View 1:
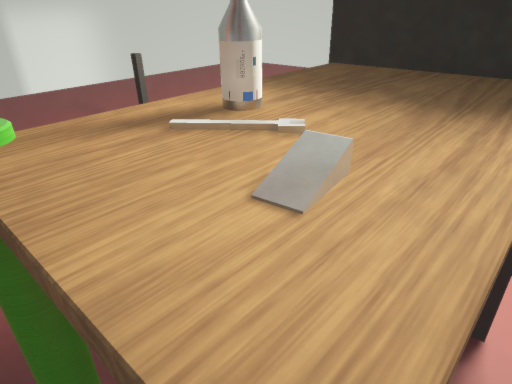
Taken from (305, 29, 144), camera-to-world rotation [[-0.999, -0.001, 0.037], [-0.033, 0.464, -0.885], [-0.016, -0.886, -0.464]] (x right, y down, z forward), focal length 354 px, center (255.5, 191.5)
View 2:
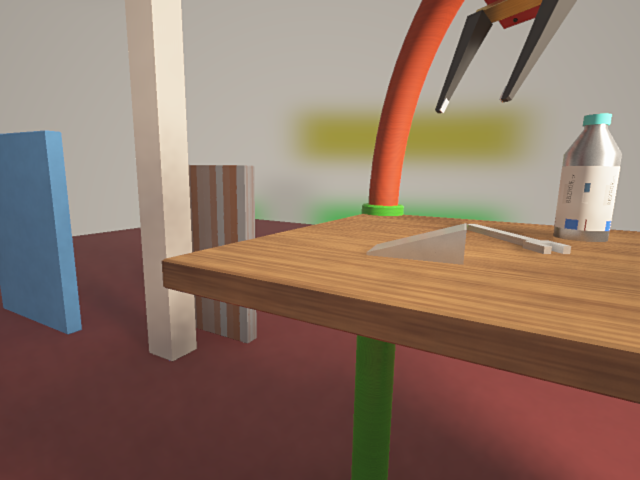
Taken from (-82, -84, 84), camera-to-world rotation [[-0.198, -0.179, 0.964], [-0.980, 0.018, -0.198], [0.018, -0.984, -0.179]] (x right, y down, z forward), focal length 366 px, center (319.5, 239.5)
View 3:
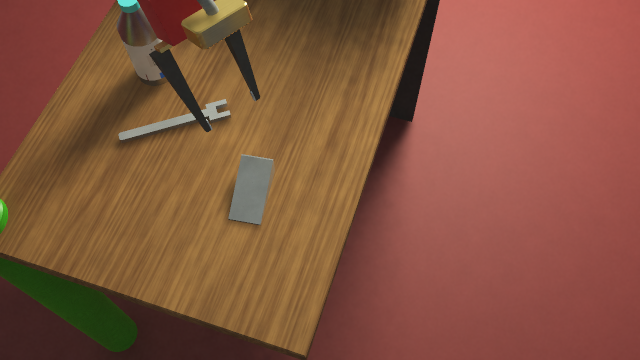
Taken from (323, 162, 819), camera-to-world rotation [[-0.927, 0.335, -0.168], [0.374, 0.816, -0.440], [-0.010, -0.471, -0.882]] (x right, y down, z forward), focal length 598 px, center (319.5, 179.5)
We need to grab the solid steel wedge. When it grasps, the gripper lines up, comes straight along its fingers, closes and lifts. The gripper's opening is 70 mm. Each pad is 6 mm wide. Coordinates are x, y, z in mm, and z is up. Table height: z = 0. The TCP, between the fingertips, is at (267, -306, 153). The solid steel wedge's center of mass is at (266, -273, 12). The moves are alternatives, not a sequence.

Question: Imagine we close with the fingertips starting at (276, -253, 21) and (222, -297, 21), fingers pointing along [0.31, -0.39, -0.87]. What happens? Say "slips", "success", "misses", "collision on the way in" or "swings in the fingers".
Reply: slips

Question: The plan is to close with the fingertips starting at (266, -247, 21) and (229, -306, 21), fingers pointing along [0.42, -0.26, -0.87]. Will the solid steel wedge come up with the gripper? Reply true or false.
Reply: false

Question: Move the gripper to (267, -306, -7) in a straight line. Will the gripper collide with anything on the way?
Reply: Yes

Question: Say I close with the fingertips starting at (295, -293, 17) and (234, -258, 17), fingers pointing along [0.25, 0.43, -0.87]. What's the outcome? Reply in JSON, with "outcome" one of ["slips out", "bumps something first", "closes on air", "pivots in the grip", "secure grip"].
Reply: {"outcome": "secure grip"}

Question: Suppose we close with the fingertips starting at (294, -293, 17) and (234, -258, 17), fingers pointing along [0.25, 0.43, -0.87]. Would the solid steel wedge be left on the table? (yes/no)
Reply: no

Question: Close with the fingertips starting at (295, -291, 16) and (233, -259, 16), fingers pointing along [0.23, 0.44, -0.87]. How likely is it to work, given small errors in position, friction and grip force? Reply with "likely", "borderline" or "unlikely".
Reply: likely

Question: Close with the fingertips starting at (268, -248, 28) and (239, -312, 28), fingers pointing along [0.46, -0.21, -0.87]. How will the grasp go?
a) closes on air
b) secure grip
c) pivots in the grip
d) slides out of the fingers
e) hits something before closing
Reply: d

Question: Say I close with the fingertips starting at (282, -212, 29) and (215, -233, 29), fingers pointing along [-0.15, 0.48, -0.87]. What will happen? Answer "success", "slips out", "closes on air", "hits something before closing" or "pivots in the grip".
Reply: closes on air

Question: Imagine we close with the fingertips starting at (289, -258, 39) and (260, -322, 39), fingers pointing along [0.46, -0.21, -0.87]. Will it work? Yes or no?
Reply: No
